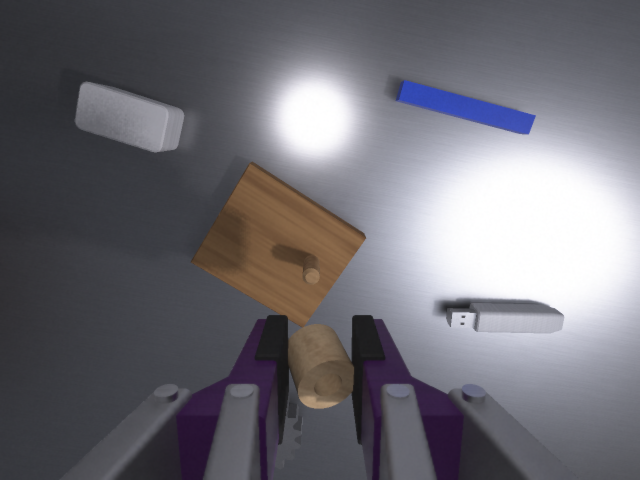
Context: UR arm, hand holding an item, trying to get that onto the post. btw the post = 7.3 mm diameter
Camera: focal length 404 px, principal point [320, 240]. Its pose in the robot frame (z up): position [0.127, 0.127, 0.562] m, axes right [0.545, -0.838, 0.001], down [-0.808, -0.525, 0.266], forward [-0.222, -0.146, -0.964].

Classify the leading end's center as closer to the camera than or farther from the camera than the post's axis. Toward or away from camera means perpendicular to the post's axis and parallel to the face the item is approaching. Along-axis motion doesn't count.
farther
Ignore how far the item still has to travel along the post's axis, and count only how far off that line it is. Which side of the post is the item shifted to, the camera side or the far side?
The far side, 7.7 mm.
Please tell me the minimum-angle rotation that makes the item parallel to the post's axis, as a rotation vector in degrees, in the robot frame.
[-20, -1, 0]
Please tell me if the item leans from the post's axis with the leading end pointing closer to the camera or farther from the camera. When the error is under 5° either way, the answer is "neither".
closer
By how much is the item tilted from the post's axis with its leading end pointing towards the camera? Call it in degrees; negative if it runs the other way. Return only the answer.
9.8
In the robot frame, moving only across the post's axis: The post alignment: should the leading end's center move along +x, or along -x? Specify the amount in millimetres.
6.0 mm +x
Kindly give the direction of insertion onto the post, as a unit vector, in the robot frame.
[0.00, 0.00, -1.00]
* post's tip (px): [310, 277]
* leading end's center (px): [311, 346]
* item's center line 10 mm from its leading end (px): [320, 368]
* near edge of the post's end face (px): [311, 272]
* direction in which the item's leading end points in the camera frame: [-0.29, -0.42, 0.86]
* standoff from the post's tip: 40.9 mm
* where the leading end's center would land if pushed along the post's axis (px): [313, 295]
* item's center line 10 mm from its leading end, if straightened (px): [311, 364]
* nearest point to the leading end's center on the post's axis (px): [308, 324]
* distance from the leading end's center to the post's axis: 7.9 mm
